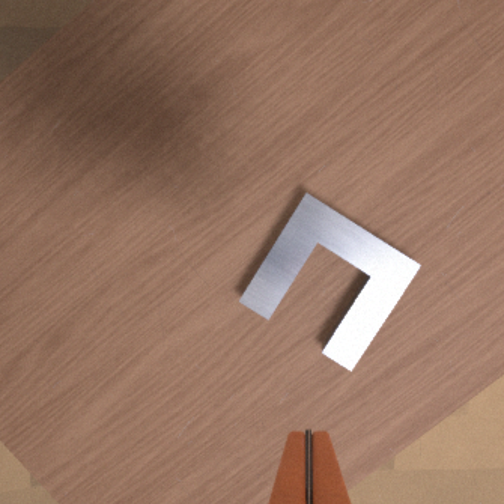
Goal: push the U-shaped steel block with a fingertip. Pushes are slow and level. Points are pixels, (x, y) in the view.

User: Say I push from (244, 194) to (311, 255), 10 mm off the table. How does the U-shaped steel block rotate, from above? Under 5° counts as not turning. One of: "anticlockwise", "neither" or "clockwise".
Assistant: neither
